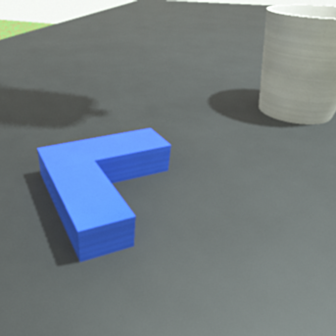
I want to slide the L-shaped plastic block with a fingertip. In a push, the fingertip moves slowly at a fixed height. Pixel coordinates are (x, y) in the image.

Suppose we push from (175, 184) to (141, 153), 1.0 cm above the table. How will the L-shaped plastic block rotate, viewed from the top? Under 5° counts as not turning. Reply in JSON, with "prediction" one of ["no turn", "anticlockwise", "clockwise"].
{"prediction": "anticlockwise"}
